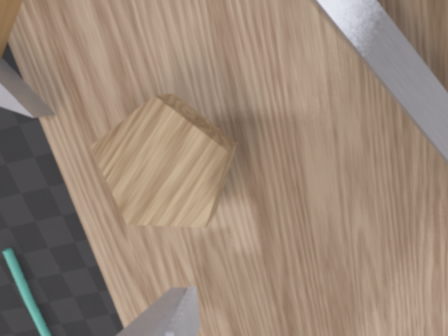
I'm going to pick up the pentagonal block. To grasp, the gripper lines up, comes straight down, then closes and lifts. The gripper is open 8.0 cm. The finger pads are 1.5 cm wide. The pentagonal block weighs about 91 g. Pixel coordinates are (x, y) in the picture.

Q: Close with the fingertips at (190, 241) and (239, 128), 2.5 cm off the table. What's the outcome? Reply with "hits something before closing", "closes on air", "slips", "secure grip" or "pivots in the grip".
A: secure grip
